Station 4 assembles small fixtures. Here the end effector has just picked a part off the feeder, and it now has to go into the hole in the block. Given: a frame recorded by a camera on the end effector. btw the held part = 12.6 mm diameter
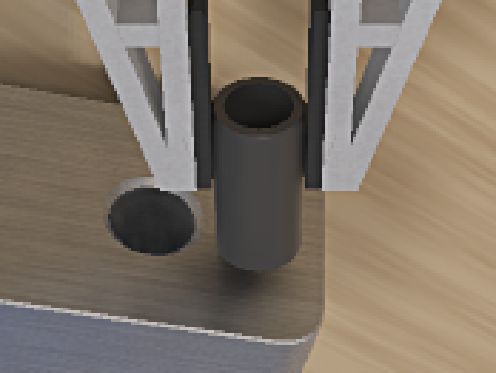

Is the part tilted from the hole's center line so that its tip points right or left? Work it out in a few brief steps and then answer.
Tip at [258, 239]
20 mm back along its center line: [258, 137]
If it were straight, that would be at [289, 146]
The difference has a component of 31.8 px left
At about 7.45 px/mm, that's 31.8 / 7.45 = 4.3 mm
Its rear end leans asin(4.3 / 20) = 12° that way, so its tip points right
So: right
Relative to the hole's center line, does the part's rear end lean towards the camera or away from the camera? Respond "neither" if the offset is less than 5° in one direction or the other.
neither
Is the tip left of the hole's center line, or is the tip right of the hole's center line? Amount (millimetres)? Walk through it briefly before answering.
Tip at [258, 239], hole at [153, 215]
Gap along the axis ≈ 3.5 mm
Pushed straight in, it lands at [253, 253]
Its miss has a component of 107.0 px right
Scale that way ≈ 6.78 px/mm
Offset = 107.0 / 6.78 = 15.8 mm
So: right, 15.8 mm
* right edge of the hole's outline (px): [195, 227]
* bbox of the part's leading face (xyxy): [215, 208, 301, 271]
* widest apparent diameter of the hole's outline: 88 px
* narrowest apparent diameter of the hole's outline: 66 px
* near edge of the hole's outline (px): [143, 247]
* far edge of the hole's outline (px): [163, 184]
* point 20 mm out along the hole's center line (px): [174, 122]
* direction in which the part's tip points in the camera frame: [0.00, 0.72, 0.70]
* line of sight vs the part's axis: 43°
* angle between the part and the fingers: 2°
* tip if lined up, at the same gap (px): [157, 199]
